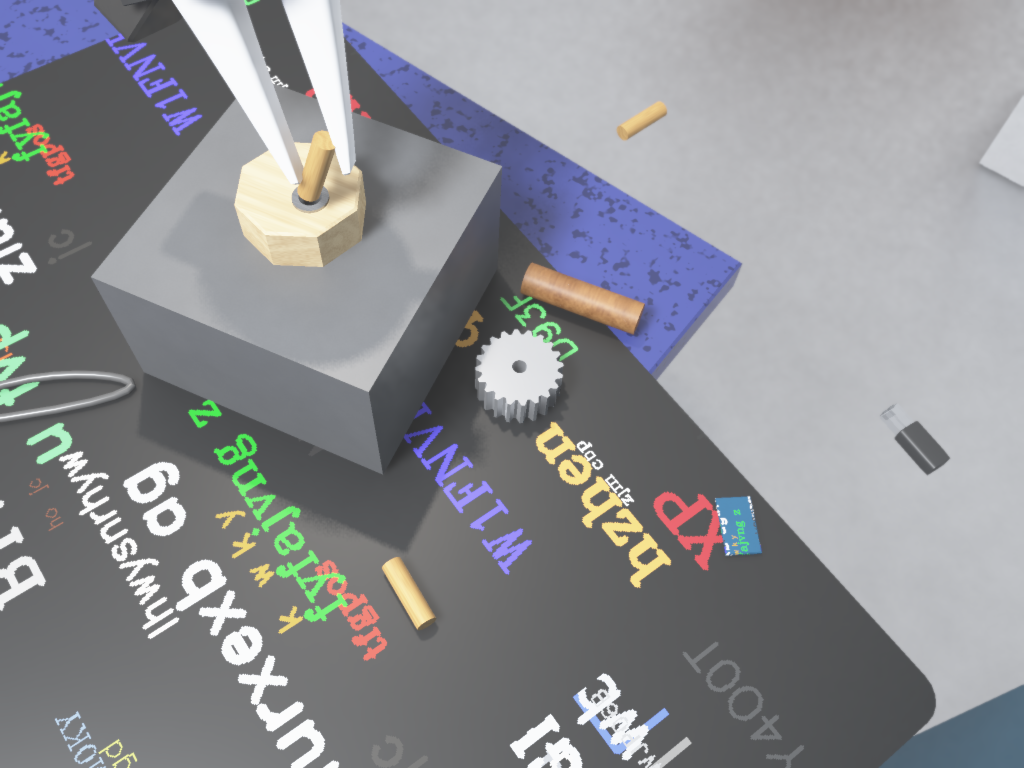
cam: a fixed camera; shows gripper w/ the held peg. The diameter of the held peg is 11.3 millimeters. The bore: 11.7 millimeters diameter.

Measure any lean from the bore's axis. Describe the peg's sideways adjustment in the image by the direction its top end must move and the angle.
Left, 18°
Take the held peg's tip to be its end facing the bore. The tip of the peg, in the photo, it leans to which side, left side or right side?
left
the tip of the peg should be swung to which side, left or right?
right
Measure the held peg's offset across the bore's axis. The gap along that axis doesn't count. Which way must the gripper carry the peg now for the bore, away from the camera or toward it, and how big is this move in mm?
Away from the camera, 7.6 mm.
